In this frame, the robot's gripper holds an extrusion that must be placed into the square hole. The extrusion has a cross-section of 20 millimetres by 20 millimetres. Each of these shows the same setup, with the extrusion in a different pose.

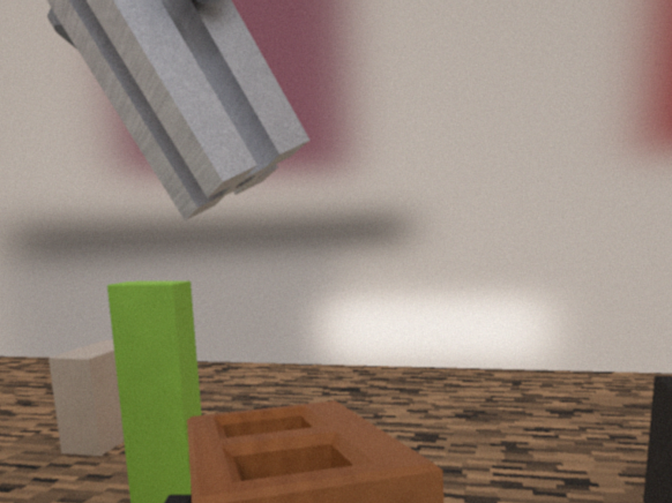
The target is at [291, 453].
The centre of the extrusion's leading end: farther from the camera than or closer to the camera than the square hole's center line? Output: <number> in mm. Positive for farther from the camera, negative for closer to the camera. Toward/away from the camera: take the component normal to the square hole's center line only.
2.6
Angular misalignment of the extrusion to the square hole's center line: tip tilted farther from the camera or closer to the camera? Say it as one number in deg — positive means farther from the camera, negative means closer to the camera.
4
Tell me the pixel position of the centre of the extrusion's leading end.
[245, 181]
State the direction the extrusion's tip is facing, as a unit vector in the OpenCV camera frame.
[0.51, 0.84, 0.19]

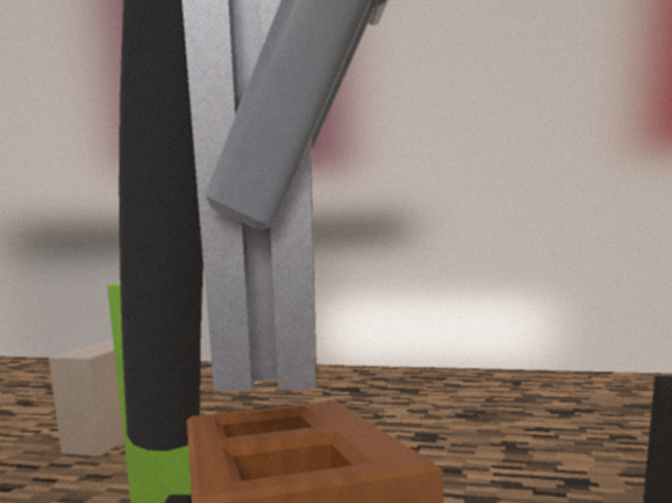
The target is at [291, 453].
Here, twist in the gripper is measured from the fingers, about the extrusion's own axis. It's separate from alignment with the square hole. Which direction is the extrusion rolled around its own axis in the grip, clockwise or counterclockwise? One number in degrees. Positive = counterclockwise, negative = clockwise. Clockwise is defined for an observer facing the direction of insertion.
0
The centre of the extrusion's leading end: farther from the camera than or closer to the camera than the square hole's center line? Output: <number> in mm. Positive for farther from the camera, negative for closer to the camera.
14.6
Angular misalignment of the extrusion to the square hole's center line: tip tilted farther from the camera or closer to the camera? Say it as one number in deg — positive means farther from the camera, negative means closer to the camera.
11
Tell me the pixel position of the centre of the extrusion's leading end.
[269, 373]
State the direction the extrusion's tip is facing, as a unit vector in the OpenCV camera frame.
[0.02, 0.96, 0.28]

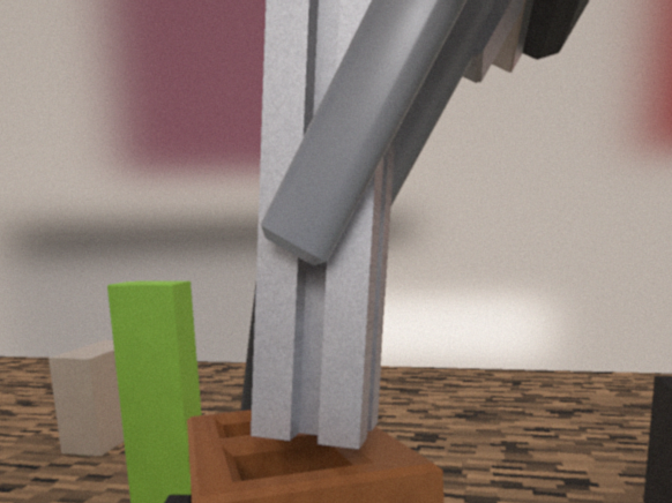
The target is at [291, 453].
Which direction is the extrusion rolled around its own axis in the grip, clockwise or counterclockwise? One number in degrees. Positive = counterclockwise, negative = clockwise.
0
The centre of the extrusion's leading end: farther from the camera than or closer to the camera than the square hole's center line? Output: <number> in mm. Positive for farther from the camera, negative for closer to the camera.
2.3
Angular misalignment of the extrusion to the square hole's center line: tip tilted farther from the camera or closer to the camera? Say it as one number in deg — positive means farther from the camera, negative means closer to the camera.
2
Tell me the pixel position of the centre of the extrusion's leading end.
[318, 428]
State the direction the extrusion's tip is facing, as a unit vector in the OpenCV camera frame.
[-0.05, 0.99, 0.12]

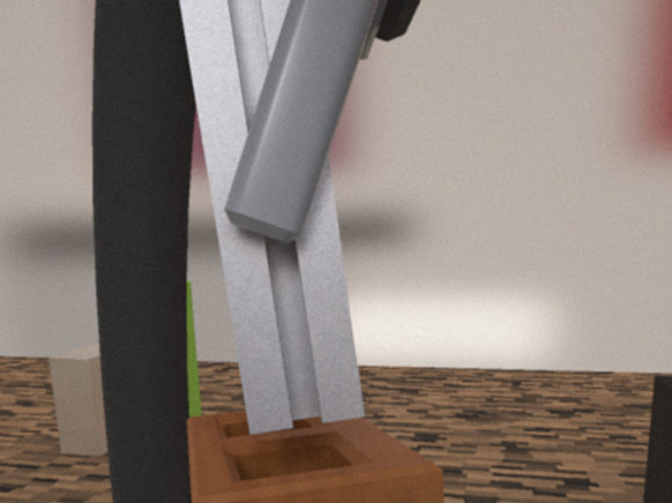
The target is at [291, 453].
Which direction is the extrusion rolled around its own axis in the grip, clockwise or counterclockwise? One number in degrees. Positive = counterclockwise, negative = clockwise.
0
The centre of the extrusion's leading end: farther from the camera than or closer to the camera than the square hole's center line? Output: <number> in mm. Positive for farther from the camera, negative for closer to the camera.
0.4
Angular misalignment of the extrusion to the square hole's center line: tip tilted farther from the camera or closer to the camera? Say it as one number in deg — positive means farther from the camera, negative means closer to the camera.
1
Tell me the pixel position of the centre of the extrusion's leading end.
[305, 412]
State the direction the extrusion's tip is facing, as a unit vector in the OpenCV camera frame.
[0.14, 0.98, 0.11]

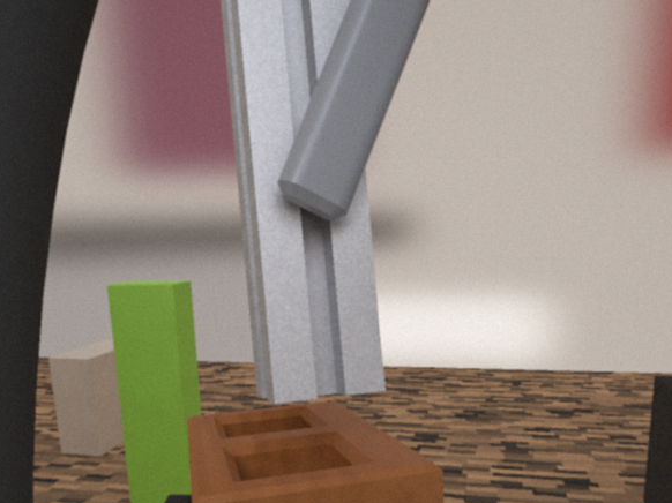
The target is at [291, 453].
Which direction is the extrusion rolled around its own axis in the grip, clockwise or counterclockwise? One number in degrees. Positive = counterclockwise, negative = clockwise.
-5
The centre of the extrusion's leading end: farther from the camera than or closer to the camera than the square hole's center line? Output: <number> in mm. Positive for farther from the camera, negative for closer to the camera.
0.4
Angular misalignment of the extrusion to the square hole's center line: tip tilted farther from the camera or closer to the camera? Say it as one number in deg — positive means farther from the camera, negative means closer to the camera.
-5
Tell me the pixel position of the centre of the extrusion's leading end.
[317, 393]
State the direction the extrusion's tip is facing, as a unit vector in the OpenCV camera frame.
[0.09, 1.00, 0.00]

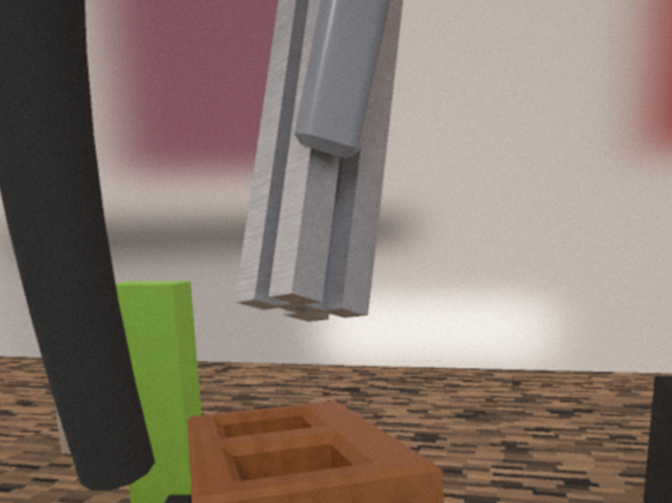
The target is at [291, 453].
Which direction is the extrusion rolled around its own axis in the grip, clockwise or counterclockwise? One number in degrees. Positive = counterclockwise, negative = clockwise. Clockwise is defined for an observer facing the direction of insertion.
21
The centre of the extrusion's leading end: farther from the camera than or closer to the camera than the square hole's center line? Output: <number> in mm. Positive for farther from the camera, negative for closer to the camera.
12.7
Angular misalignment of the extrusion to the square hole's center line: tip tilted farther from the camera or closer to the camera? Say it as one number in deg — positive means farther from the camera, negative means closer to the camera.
-13
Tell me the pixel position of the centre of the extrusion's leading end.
[300, 309]
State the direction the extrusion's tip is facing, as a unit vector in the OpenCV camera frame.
[-0.12, 0.98, -0.14]

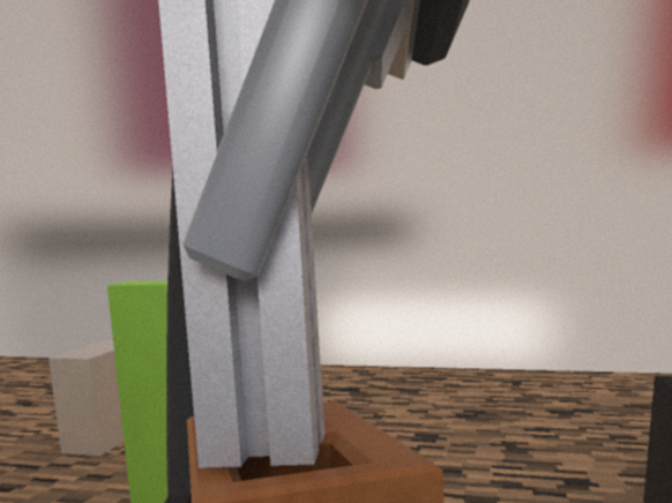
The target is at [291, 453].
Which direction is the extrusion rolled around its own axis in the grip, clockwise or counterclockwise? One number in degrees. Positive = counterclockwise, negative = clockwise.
0
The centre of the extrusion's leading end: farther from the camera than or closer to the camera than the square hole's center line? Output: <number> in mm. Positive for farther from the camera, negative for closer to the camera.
-0.7
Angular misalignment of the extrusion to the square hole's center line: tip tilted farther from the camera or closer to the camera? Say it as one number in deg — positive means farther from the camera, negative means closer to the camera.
1
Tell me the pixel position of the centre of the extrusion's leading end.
[267, 448]
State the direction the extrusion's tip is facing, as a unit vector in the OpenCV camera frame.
[0.06, 0.99, 0.10]
